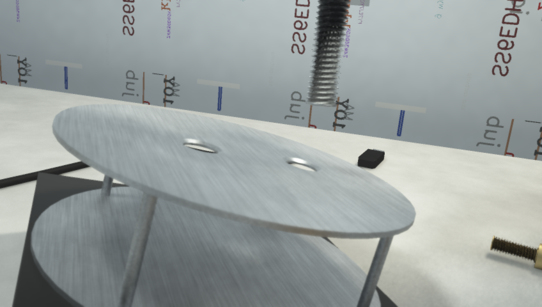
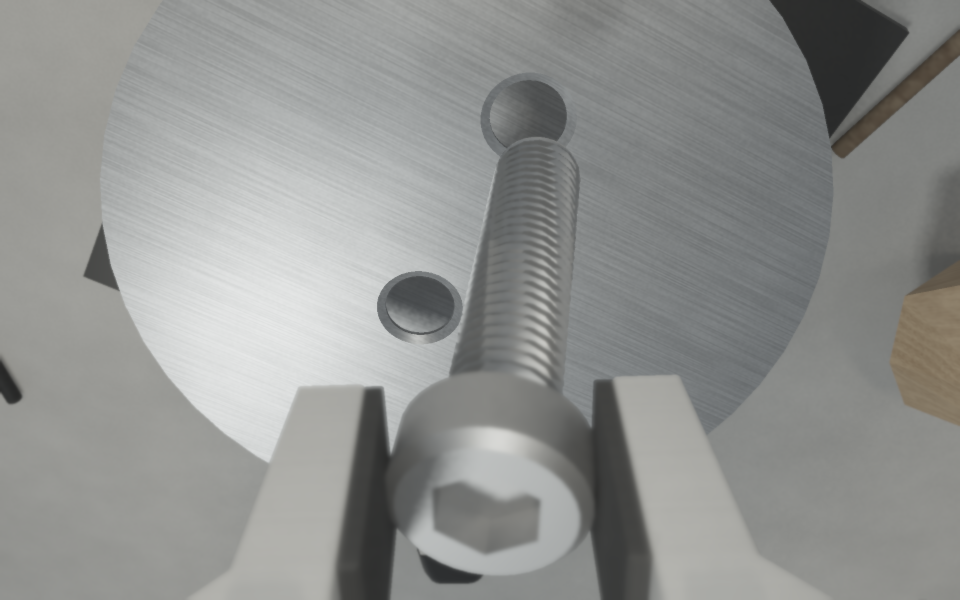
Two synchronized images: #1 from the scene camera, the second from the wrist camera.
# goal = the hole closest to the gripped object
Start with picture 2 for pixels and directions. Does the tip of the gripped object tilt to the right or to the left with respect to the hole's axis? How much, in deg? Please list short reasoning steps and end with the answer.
Tip at [537, 173]
50 mm back along its center line: [512, 342]
If it were straight, that would be at [560, 317]
The difference has a component of 51.7 px to the left
At about 7.09 px/mm, that's 51.7 / 7.09 = 7.3 mm
Its tail end leans asin(7.3 / 50) = 8° that way, so its tip points to the right
Final answer: 8° right

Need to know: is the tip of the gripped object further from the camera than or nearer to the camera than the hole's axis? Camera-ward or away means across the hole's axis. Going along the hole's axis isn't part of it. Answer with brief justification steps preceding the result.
Picture 2: tip at [537, 173], hole at [528, 119]
Picture 1: tip at [320, 105], hole at [302, 164]
Let g be the gap along the axis, d the offset away from picture 2's camera, and s the offset to the right in picture 2
s ≈ 0.1 mm
In picture 2 it looks 9.9 mm out along the axis: 0.35 g + 0.94 d = 9.9
In picture 1 it looks 30.7 mm out along the axis: 0.98 g - 0.19 d - 0.08 s = 30.7
Solving: g = 31.1 mm, d = -1.1 mm
Final answer: nearer

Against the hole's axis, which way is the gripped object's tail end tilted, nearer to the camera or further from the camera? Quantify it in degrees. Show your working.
If it were straight, the gripped object would be seen about 24° from end-on
It's seen about 29° from end-on
Its tail end leans 29 - 24 = 5° further from the camera, so its tip points nearer to the camera
Final answer: 5° further

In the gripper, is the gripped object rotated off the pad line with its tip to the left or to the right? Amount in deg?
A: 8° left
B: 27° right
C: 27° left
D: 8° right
D
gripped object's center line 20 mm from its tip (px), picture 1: [325, 64]
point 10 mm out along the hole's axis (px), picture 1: [307, 145]
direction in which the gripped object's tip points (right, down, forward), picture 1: [-0.11, 0.98, 0.18]
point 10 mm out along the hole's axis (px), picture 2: [531, 136]
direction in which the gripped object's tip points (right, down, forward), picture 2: [0.12, -0.59, 0.80]
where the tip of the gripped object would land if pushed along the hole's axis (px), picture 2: [528, 115]
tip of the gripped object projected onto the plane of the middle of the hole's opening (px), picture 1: [303, 164]

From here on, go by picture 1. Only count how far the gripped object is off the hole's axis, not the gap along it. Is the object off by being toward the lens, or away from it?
Away from the lens, 0.9 mm.
